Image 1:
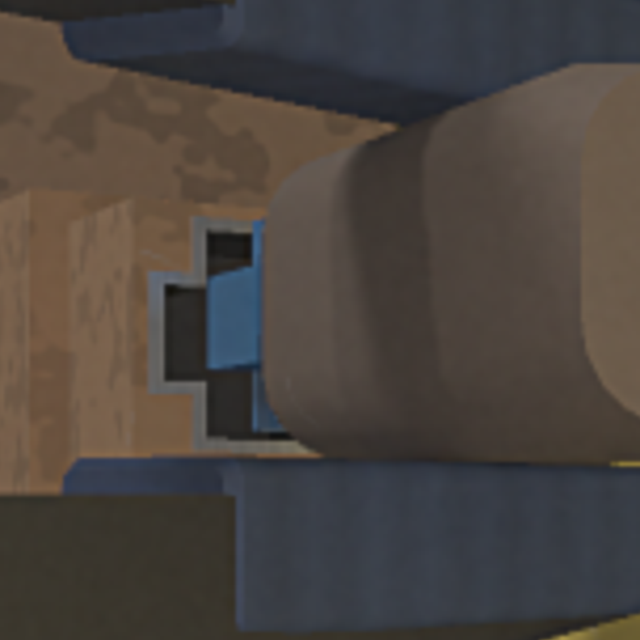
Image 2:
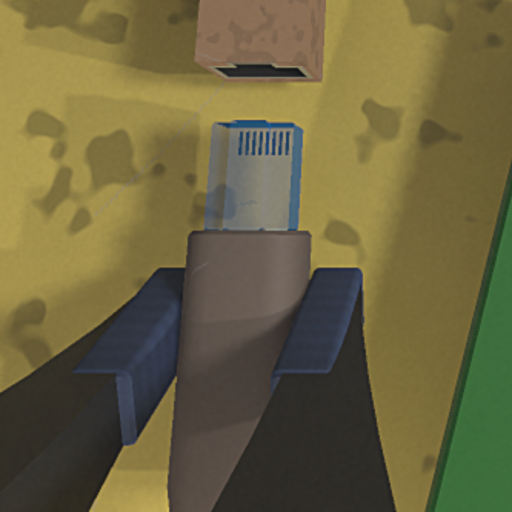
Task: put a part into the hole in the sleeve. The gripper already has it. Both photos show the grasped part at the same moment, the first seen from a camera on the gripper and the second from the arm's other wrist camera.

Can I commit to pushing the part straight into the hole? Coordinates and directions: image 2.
Yes. It's lined up and straight, so guide it straight in.
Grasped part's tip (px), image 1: (317, 329)
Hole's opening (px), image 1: (275, 338)
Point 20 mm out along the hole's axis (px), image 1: (388, 317)
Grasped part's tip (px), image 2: (259, 125)
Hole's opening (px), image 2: (262, 72)
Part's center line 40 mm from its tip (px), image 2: (239, 422)
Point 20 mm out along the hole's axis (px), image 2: (253, 209)
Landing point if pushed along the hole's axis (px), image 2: (262, 72)
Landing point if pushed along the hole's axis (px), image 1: (276, 337)
